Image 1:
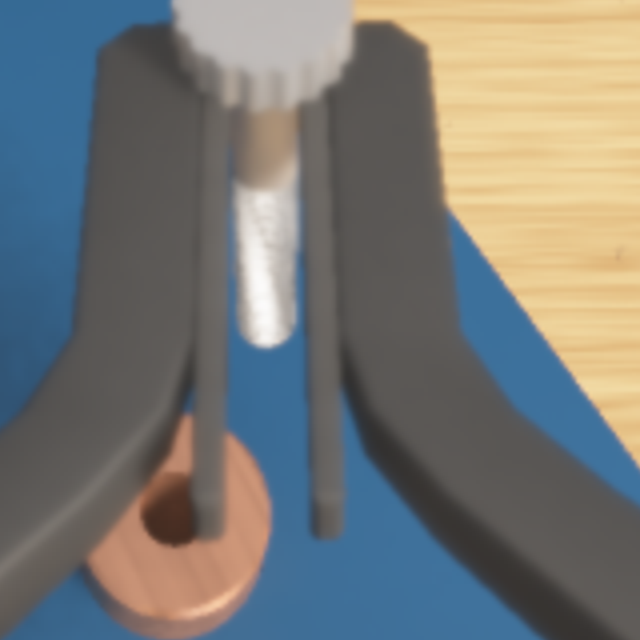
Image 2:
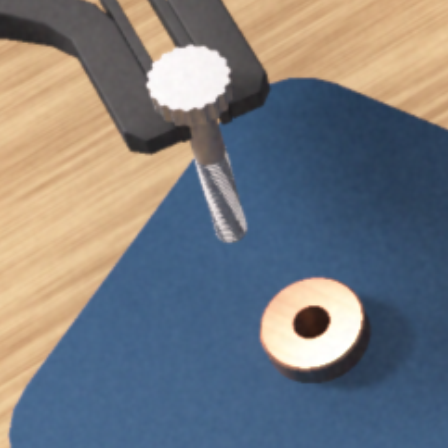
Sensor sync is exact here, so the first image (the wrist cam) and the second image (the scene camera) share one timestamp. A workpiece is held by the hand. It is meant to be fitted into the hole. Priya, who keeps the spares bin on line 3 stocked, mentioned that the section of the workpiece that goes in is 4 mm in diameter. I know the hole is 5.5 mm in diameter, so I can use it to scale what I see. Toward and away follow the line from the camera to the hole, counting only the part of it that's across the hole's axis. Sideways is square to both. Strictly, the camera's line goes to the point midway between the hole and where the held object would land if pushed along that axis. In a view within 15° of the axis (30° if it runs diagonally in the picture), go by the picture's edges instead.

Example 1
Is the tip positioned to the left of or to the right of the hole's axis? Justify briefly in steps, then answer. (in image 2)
Tip at [232, 230], hole at [311, 322]
Gap along the axis ≈ 29.4 mm
Pushed straight in, it lands at [286, 335]
Its miss has a component of 28.5 px to the left
Scale that way ≈ 7.27 px/mm
Offset = 28.5 / 7.27 = 3.9 mm
So: left
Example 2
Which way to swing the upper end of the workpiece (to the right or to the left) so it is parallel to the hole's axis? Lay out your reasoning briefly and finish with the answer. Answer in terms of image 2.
Tip at [232, 230]
30 mm back along its center line: [192, 91]
If it were straight, that would be at [165, 103]
The difference has a component of 29.1 px to the right
At about 8.69 px/mm, that's 29.1 / 8.69 = 3.3 mm
Its upper end leans asin(3.3 / 30) = 6° that way, so its tip points to the left
So: left
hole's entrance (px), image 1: [174, 508]
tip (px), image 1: [266, 318]
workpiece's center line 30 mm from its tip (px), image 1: [263, 30]
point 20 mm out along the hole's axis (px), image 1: [195, 383]
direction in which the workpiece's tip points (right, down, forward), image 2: [-0.03, 0.57, 0.82]
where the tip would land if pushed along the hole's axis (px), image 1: [225, 512]
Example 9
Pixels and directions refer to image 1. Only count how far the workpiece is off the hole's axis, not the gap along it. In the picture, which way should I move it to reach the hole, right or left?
left
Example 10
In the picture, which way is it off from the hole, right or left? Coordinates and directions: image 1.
right
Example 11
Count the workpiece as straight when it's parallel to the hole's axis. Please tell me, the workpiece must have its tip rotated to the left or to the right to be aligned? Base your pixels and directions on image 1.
To the left.
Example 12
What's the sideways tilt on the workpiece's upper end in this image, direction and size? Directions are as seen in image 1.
Left, 6°
